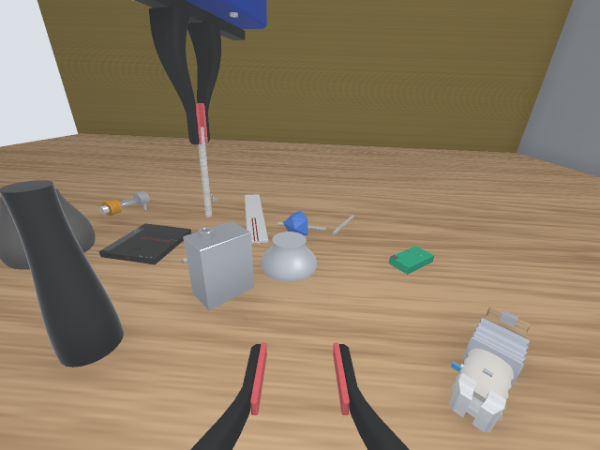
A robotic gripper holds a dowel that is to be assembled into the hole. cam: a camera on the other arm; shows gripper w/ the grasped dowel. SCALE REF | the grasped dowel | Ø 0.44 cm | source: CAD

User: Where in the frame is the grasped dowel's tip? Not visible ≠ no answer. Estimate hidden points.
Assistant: (208,215)

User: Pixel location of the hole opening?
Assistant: (205,229)

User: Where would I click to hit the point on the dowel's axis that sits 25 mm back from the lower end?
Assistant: (205,182)

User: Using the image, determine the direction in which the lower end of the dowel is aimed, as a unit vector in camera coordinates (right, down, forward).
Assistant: [-0.05, 0.91, 0.42]

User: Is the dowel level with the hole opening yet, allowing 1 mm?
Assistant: No

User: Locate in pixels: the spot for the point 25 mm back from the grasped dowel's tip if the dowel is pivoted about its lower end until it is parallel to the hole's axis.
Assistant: (204,182)

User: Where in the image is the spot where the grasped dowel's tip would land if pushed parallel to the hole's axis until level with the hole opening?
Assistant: (210,229)

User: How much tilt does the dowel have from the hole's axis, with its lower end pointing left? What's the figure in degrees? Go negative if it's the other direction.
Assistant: 1.1
